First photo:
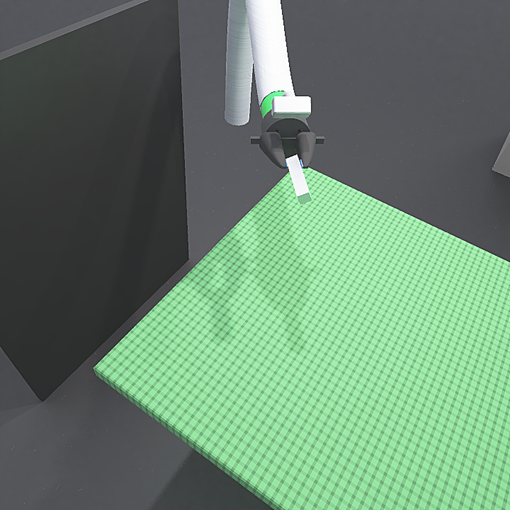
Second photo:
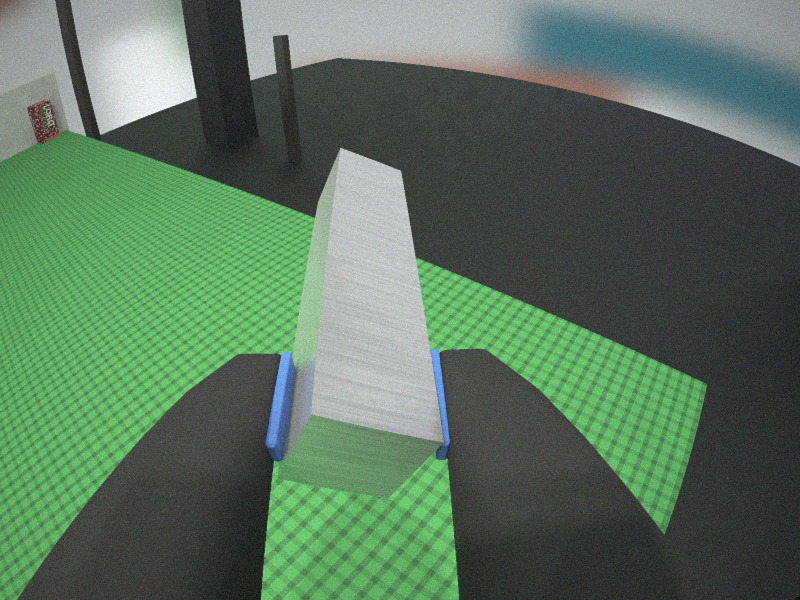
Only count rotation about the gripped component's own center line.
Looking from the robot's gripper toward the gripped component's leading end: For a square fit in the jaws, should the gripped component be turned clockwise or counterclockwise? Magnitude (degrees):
25.2° counterclockwise
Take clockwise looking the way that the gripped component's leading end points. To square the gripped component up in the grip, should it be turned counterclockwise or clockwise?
counterclockwise
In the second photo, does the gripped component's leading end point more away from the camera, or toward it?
away
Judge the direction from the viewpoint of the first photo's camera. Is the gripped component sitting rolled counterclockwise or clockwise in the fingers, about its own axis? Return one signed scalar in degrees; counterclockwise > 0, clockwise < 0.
25.2
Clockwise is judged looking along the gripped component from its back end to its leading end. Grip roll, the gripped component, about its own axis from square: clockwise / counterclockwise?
clockwise
